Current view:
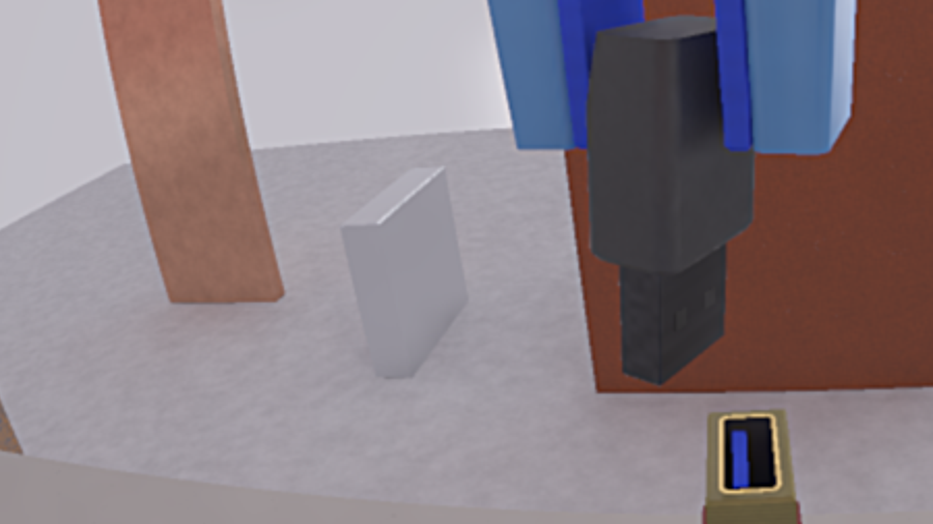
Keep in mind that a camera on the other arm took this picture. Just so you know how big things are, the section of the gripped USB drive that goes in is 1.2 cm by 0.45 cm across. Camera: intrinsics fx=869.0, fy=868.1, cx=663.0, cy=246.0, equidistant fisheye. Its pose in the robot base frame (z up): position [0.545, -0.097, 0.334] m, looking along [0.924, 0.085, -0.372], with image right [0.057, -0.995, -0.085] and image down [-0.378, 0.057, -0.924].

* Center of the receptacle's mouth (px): (748, 451)
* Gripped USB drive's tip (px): (675, 354)
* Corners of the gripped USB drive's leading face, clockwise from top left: (620, 374), (687, 325), (725, 336), (661, 388)
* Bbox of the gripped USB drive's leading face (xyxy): [620, 325, 725, 388]
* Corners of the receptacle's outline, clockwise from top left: (722, 418), (771, 415), (778, 488), (722, 491)
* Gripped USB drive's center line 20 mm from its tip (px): (675, 155)
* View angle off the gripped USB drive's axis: 61°
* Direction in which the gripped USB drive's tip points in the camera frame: [0.00, 0.93, 0.38]
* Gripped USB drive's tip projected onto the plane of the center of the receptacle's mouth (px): (683, 447)
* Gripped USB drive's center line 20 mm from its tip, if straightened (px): (656, 156)
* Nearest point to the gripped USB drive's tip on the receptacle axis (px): (744, 357)

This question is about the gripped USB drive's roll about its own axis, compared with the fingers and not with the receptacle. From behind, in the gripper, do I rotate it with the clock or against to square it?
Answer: against

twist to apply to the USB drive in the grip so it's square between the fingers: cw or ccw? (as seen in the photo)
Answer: ccw

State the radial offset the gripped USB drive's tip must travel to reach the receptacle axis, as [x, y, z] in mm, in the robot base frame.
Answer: [-1.3, -6.6, 0.0]

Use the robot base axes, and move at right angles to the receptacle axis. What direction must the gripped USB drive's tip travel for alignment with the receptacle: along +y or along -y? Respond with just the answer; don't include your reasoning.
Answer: -y

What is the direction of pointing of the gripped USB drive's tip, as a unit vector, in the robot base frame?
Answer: [0.00, 0.08, -1.00]

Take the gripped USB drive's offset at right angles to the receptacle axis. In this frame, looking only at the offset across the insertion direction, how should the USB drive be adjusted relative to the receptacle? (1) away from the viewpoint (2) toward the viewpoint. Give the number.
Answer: 2

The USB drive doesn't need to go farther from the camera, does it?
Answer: No, it doesn't.

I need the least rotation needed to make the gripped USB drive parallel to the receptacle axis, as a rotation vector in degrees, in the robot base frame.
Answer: [-5, 0, 0]

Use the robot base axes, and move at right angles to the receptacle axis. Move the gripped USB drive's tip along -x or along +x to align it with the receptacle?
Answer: -x

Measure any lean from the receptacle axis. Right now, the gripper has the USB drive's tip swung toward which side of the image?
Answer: Left

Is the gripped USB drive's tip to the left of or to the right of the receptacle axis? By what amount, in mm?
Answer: 7 mm left

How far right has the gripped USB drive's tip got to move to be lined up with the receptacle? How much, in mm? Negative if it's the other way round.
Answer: 7

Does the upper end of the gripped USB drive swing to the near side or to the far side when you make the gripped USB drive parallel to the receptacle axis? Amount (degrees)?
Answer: 0°

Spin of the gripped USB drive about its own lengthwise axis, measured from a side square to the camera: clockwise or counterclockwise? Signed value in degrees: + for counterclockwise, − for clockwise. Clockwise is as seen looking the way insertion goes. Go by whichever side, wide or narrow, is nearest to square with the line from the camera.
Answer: -32

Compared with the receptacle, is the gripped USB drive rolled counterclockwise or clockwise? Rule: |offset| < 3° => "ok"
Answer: Clockwise

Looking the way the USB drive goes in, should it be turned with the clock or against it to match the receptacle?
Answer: Against it
